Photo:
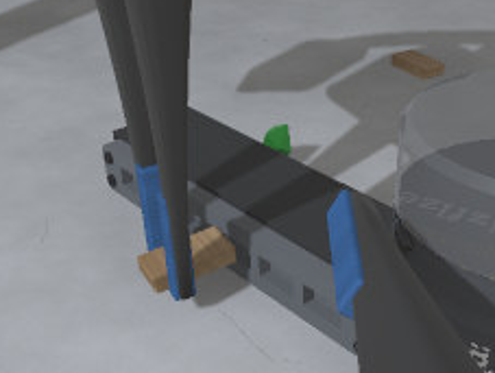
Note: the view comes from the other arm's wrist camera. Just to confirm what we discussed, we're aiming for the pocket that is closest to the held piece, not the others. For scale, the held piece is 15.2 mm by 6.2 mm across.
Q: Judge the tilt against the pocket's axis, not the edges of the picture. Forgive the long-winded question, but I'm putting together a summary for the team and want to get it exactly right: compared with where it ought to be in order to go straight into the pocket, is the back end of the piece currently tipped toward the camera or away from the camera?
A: Away

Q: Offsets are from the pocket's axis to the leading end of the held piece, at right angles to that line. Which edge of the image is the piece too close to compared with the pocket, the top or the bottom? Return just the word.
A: top

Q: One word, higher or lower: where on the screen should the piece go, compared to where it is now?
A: lower

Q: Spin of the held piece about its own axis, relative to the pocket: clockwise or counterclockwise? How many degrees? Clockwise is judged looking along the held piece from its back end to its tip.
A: 0.0 deg
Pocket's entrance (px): [234, 249]
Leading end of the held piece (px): [227, 242]
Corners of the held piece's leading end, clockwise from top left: [217, 228], [235, 246], [237, 257], [219, 238]
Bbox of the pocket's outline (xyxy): [218, 229, 250, 270]
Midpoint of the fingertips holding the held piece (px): [171, 276]
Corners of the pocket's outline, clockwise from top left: [218, 229], [249, 249], [250, 270], [220, 249]
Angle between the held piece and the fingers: 95.5 deg
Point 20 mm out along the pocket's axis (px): [186, 271]
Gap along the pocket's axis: 2 mm
